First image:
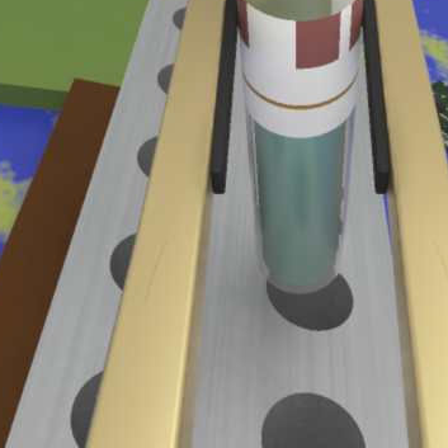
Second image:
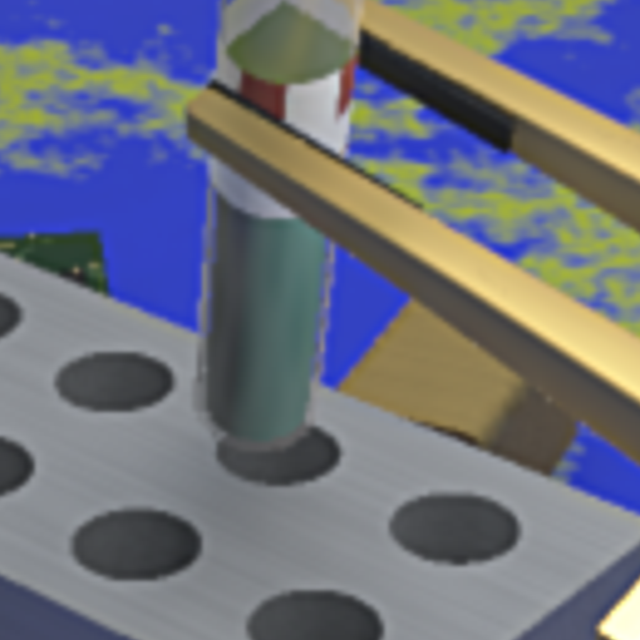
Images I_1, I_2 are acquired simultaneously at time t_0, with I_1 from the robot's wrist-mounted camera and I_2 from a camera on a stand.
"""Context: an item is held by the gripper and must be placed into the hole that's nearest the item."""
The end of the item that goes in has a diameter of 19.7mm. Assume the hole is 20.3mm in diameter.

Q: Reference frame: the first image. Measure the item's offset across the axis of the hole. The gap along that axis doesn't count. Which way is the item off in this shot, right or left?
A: It's off to the left.
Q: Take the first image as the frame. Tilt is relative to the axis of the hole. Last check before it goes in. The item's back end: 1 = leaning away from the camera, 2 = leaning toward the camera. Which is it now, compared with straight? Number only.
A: 2
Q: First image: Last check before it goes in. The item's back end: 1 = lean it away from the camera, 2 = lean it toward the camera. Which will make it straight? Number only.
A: 1
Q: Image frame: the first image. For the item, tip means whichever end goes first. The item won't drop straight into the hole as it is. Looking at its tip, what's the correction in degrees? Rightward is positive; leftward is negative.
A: -9°
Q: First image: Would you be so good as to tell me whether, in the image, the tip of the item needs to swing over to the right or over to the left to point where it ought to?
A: It needs to swing 9° over to the left.
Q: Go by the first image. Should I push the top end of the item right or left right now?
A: Right
